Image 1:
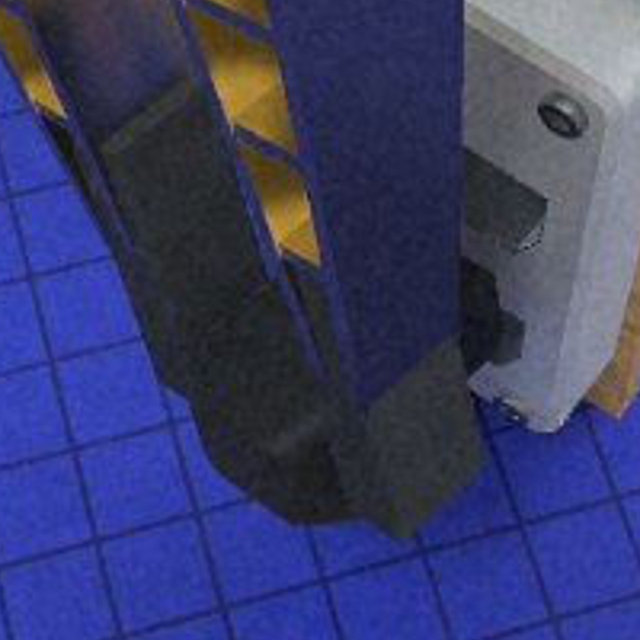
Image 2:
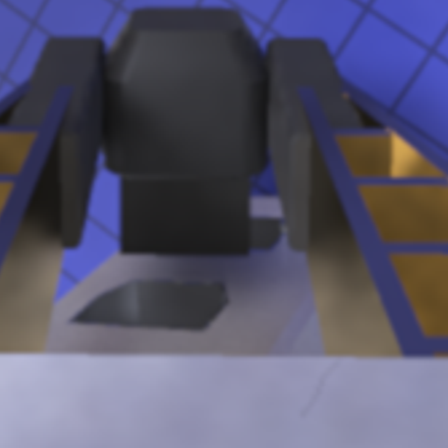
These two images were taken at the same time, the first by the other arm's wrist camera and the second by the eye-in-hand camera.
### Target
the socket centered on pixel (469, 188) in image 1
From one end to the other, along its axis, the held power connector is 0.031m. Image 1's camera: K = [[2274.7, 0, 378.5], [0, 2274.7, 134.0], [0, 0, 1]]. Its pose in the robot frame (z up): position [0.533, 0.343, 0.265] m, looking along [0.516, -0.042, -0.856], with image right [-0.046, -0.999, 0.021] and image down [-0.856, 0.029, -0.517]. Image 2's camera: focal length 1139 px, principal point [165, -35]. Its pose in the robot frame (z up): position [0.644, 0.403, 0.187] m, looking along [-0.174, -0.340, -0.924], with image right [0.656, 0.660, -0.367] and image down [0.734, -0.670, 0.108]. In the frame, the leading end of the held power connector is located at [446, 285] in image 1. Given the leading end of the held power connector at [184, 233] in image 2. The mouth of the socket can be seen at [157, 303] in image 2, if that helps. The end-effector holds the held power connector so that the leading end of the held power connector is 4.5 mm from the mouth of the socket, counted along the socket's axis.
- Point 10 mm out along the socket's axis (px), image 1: [413, 256]
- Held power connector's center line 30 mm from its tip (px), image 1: [248, 458]
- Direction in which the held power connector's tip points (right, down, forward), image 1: [0.69, -0.56, 0.45]
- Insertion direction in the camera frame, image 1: [0.59, -0.68, 0.43]
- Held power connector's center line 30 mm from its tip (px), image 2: [185, 23]
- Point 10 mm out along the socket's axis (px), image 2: [149, 226]
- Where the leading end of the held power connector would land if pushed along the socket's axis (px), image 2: [187, 264]
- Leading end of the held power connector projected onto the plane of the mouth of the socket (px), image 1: [470, 256]

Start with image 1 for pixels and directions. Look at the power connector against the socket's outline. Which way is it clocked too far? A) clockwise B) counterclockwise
B

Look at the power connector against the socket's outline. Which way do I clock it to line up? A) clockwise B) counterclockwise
A

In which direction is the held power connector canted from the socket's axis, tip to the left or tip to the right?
Right

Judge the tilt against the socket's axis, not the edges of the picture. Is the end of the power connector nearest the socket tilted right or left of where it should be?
right

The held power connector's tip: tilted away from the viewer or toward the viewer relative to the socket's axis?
Away

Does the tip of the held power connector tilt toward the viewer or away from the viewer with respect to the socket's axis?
Away

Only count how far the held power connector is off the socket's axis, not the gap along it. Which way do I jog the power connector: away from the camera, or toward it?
toward

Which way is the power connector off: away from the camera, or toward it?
away

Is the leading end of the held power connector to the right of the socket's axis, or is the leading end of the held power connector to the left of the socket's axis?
Right
